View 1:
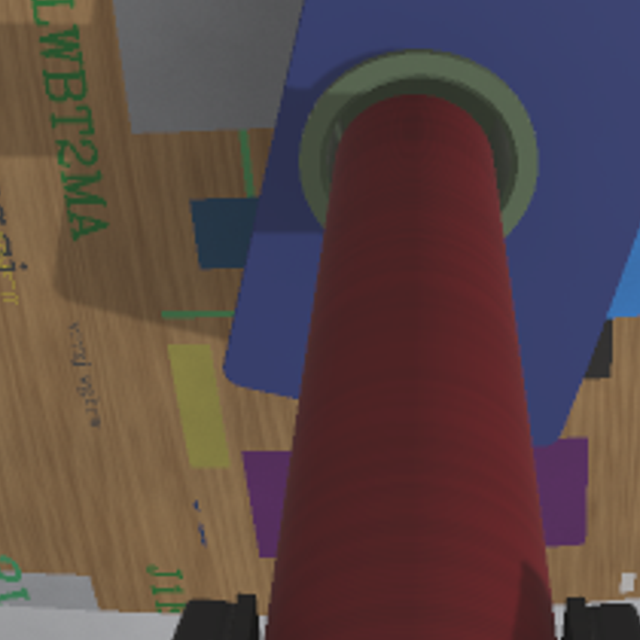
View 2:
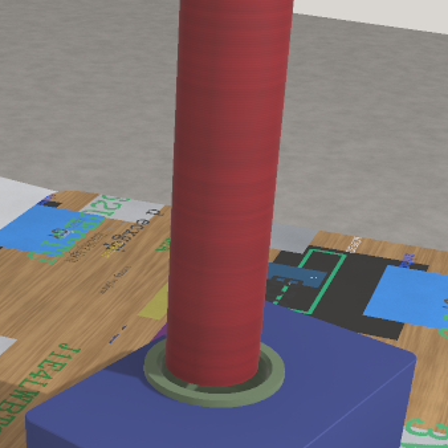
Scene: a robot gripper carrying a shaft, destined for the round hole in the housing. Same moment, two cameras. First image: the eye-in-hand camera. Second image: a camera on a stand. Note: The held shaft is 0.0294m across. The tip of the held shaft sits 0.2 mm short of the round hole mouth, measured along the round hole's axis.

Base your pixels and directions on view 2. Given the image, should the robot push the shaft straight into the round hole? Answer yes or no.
Yes. It's lined up and straight, so slide it straight in.
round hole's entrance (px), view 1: (418, 166)
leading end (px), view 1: (414, 168)
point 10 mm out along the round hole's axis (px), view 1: (418, 190)
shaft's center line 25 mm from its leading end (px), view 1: (413, 231)
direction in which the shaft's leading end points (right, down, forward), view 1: [0.01, -0.31, 0.95]
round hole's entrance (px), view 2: (214, 363)
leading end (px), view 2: (211, 363)
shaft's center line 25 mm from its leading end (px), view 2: (216, 291)
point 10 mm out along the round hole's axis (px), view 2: (216, 335)
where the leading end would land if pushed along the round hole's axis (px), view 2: (211, 363)
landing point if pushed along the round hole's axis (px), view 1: (414, 167)
